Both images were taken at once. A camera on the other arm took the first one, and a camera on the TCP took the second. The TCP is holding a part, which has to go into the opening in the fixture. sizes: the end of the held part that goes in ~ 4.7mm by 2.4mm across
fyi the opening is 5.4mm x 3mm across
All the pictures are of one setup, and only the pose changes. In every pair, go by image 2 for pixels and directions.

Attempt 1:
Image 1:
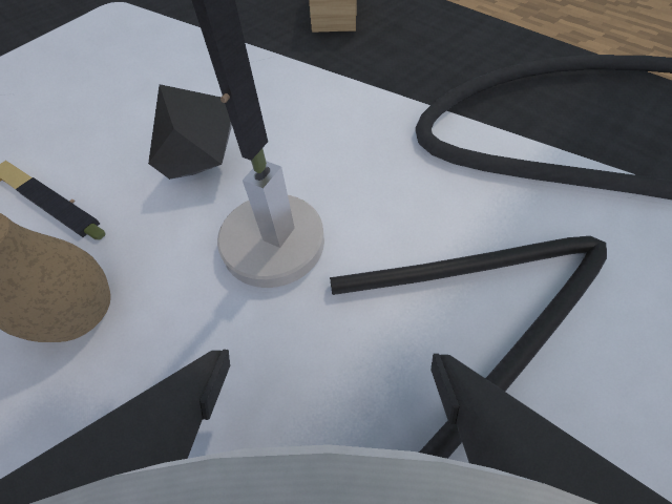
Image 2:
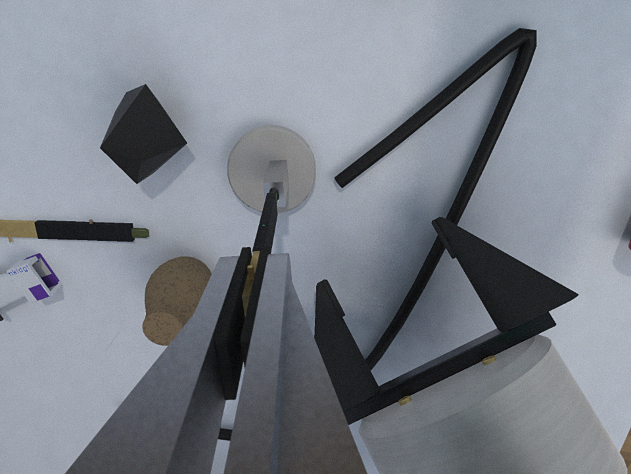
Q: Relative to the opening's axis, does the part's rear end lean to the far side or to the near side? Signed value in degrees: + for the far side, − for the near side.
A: 0
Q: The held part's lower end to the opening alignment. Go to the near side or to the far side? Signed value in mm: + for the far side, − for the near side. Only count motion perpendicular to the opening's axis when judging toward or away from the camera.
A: 0
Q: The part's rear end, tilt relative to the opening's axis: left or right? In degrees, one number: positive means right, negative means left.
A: 0
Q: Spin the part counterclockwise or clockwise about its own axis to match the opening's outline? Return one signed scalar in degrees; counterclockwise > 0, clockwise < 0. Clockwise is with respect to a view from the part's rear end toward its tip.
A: 0
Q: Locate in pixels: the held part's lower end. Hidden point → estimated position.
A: (273, 196)

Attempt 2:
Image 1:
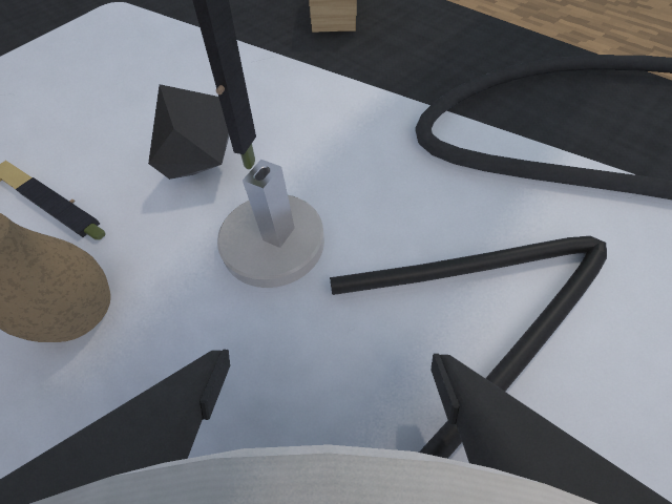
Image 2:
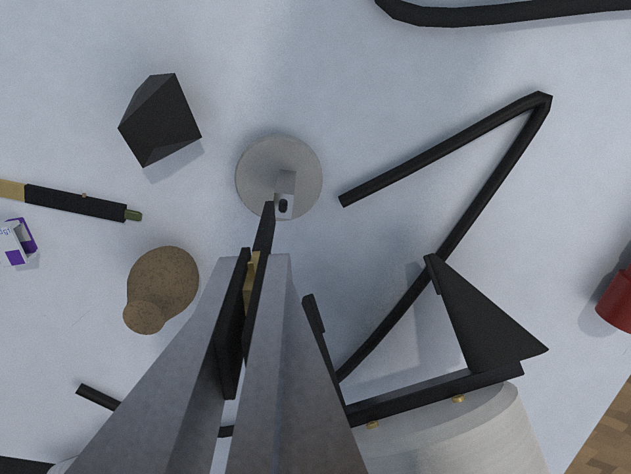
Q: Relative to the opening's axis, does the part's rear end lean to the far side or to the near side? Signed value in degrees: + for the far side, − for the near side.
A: -4
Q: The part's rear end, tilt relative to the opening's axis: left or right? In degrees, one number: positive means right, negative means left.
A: 0
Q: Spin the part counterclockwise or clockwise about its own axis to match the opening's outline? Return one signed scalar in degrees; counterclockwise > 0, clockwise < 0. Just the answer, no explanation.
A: -11
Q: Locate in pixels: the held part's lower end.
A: (272, 205)

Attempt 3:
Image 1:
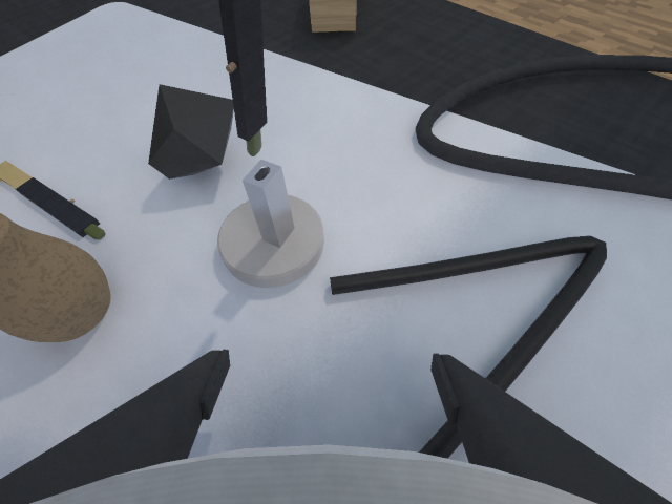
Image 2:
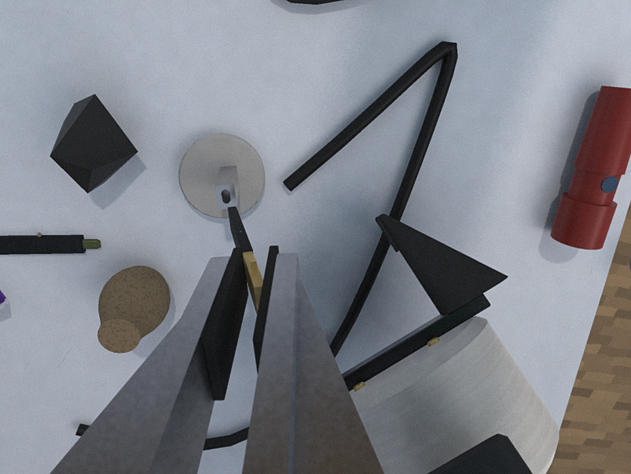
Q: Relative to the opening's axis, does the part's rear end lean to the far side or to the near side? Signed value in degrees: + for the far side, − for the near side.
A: -5
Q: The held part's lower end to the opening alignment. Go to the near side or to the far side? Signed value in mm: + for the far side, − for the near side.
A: -2
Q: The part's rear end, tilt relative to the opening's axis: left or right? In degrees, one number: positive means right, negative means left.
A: 7
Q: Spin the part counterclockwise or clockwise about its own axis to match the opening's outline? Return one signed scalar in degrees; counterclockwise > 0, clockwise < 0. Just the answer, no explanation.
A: 0
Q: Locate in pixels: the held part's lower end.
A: (231, 212)

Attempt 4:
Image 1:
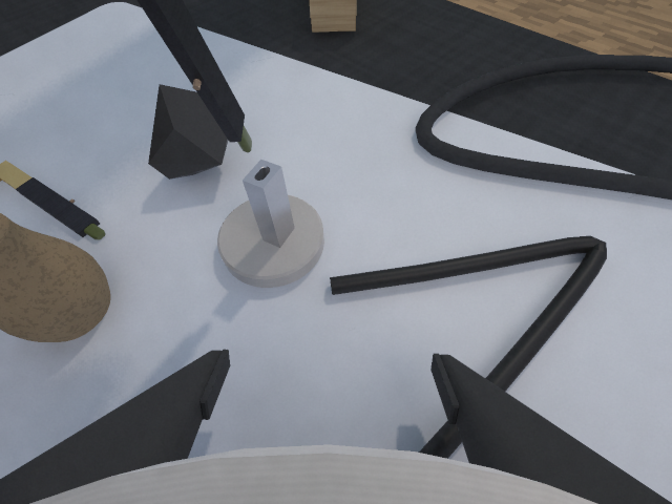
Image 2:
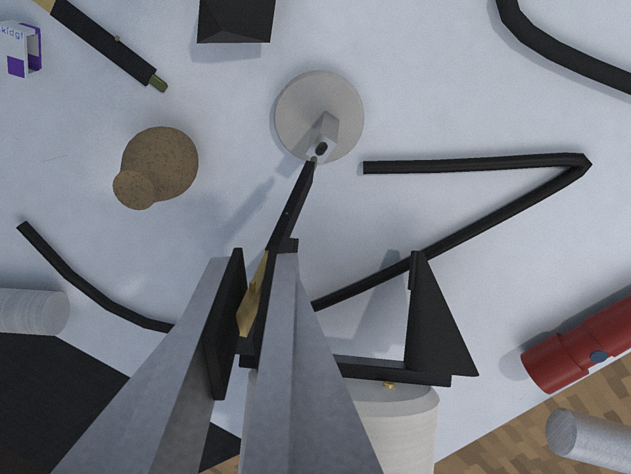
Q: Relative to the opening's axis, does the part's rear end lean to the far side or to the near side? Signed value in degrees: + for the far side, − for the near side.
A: 11
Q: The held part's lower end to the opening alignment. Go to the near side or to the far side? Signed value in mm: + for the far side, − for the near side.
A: -1
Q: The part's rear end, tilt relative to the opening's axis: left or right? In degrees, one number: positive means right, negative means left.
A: -7
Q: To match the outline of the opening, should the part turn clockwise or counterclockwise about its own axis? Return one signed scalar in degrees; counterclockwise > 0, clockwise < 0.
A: -26
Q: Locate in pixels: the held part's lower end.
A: (314, 160)

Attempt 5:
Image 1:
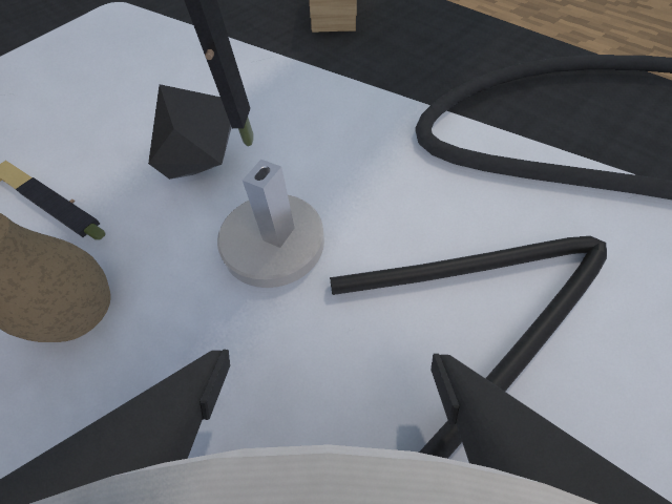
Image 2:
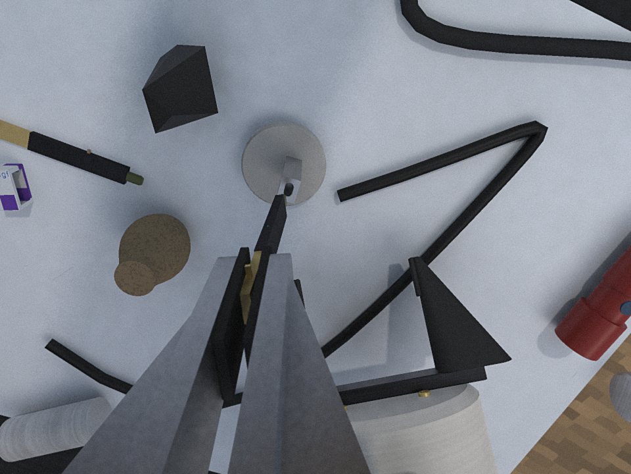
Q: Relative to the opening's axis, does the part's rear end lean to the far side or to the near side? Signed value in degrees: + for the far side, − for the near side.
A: 0
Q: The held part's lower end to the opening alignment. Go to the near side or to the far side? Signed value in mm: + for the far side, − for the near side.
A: 0
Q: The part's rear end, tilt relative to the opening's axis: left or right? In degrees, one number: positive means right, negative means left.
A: -3
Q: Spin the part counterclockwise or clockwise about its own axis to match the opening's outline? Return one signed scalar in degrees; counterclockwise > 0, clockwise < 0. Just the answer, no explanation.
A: -24
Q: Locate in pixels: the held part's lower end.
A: (283, 198)
